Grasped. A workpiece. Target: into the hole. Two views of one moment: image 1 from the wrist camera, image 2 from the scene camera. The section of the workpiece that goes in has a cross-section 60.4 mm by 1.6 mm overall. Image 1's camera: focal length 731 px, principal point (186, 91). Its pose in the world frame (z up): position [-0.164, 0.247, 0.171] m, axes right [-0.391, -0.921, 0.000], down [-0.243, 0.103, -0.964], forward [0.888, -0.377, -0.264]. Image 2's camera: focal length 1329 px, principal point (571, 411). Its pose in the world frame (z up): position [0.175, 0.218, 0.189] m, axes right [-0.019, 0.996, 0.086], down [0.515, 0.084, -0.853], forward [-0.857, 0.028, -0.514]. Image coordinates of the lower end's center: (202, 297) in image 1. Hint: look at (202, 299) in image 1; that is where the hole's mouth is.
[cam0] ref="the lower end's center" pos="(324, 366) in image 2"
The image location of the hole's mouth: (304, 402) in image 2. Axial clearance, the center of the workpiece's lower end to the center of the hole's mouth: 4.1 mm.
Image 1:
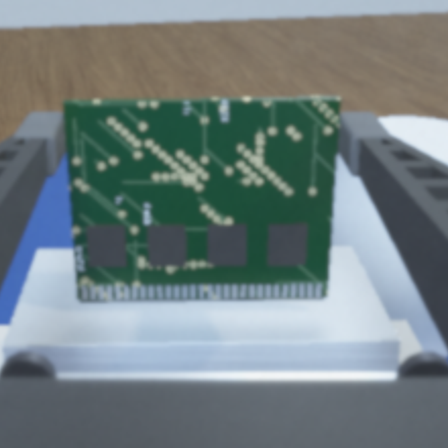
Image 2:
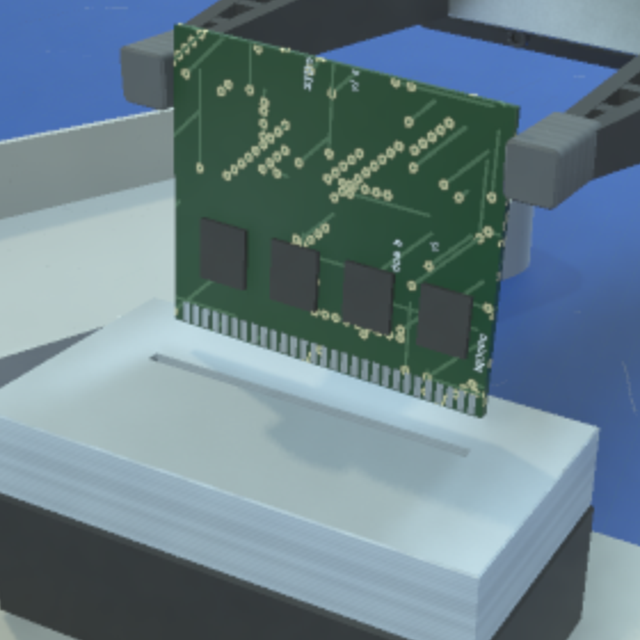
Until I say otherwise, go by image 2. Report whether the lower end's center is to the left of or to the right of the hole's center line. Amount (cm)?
0.4 cm right

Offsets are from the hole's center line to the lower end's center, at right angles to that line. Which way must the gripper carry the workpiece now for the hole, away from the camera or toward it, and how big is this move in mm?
Toward the camera, 5 mm.

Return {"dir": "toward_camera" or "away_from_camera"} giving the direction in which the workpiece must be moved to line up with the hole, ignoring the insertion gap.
{"dir": "toward_camera"}

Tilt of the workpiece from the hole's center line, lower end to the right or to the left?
left

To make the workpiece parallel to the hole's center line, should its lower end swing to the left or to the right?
right

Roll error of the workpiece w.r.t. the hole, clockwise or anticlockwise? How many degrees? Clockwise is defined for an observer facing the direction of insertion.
1.4° clockwise

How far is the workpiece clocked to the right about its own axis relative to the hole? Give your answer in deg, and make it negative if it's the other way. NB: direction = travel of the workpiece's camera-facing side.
-1.4

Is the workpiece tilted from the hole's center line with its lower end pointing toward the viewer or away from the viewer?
toward

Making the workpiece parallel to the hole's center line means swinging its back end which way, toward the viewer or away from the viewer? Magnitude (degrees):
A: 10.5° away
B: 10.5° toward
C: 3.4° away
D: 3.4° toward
D

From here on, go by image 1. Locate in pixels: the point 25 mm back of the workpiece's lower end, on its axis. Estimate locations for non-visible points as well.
(202, 205)

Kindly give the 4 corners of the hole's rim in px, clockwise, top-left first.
(81, 298), (321, 295), (323, 300), (80, 303)

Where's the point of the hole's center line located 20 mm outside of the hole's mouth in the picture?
(202, 226)

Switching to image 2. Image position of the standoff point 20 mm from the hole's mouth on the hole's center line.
(301, 295)

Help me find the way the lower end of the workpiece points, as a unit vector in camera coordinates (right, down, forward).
[-0.13, 0.88, 0.45]

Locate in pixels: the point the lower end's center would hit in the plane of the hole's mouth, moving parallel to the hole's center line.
(325, 387)

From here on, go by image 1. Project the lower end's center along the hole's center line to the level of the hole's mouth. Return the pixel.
(202, 312)
